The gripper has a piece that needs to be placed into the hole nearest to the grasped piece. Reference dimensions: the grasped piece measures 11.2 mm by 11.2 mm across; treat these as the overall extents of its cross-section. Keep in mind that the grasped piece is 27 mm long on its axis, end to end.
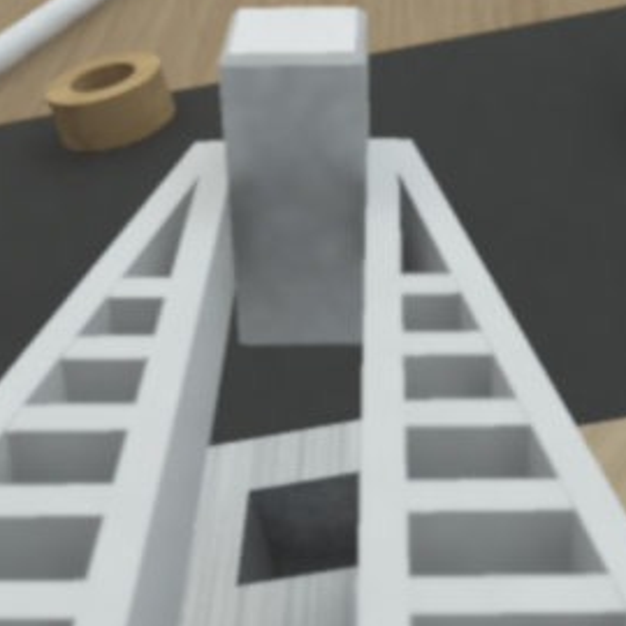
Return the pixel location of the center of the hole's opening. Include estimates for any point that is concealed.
[310, 524]
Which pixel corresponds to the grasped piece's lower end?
[308, 314]
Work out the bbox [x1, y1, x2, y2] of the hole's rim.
[235, 467, 379, 587]
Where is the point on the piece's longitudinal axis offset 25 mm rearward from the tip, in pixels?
[296, 51]
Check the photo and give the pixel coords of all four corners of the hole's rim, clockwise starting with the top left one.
[248, 490], [379, 467], [379, 563], [235, 587]
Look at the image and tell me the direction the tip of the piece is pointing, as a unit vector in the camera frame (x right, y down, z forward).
[0.01, 0.88, 0.47]
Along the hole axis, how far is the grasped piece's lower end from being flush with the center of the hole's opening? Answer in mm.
17 mm
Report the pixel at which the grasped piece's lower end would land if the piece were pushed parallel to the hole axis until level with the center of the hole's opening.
[351, 464]
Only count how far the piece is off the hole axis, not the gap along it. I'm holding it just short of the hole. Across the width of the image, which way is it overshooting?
To the right.
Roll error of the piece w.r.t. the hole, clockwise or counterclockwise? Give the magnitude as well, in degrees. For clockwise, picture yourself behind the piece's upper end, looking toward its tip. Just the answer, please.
0 degrees
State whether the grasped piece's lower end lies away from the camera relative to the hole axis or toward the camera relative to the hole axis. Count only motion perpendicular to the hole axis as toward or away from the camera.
away
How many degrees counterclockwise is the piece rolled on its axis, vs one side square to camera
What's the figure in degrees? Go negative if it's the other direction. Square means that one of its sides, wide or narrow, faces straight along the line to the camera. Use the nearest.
-4
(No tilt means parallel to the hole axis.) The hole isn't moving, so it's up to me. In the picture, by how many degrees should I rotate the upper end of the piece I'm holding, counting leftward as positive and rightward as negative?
11°
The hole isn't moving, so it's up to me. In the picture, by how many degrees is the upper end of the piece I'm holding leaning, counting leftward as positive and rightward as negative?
-11°
